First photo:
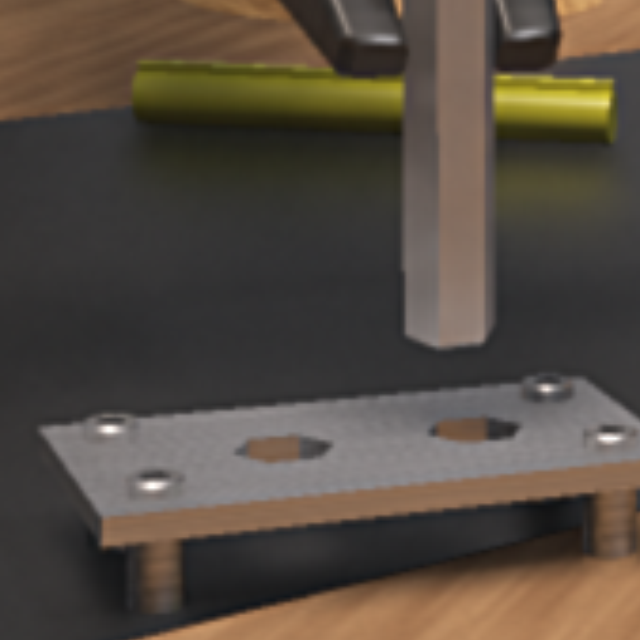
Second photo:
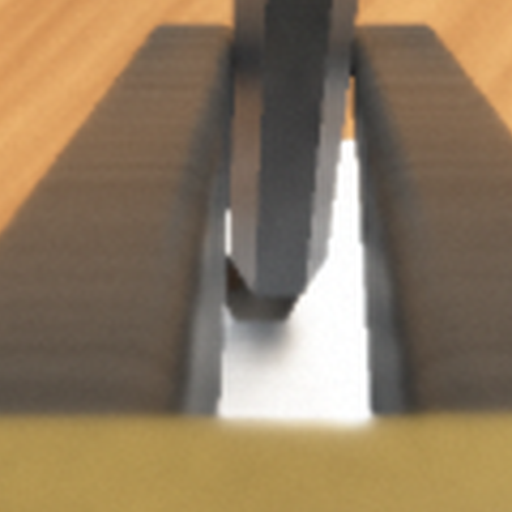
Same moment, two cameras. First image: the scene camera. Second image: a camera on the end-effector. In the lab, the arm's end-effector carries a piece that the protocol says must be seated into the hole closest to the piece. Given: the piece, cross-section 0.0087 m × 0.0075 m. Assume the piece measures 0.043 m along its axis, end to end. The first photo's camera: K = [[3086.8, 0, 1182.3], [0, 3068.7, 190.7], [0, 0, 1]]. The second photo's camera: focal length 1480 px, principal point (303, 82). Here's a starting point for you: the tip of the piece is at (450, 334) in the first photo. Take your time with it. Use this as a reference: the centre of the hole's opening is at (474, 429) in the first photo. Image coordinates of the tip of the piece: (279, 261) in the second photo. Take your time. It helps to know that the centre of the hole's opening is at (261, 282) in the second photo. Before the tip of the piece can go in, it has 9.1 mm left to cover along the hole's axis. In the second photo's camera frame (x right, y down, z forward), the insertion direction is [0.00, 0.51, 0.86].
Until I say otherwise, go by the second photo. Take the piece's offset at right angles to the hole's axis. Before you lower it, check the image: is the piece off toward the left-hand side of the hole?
No
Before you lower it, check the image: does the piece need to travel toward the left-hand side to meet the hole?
Yes
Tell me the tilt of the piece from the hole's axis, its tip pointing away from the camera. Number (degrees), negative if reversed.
-7
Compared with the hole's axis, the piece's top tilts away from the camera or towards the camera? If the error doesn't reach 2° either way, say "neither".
Away
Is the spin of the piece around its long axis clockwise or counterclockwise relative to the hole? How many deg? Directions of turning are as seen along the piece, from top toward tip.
0°
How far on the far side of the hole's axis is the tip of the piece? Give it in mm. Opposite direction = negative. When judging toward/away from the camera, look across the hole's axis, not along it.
-2
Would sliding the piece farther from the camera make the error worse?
No
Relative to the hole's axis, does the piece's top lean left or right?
Right
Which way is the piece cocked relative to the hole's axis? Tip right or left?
Left
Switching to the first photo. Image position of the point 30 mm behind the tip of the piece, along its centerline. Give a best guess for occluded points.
(448, 32)
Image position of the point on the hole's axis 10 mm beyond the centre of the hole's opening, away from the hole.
(475, 328)
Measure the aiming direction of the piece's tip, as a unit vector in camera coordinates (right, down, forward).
[-0.07, 0.94, 0.32]
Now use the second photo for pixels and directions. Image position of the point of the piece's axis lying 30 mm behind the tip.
(293, 45)
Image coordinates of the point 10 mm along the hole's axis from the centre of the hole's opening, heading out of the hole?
(258, 237)
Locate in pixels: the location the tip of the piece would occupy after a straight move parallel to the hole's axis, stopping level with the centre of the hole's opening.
(280, 301)
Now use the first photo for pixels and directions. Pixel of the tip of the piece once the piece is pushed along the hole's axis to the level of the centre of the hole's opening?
(450, 426)
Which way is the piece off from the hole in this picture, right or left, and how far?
Left, 2 mm
